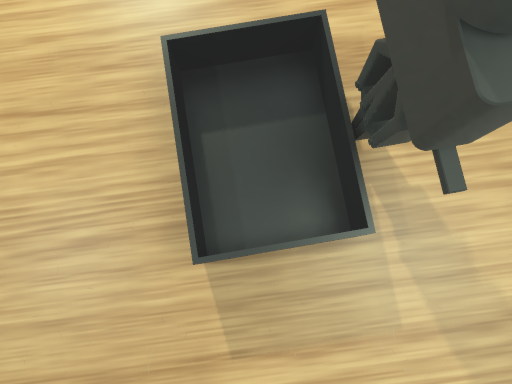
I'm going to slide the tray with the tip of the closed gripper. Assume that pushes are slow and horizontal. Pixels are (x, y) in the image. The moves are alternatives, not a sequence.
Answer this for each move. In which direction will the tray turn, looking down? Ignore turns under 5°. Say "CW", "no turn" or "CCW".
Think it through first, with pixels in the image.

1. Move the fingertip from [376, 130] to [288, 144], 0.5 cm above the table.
Center of mass: [262, 143]
The line of the push goes through the center of mass.
That leaves almost no lever to turn it.
Answer: no turn

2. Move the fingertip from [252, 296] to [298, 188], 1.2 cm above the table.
Center of mass: [262, 143]
Looking along the push, its line passes 3.8 cm right of the center of mass.
Pushing on the right turns it counterclockwise.
Answer: CCW
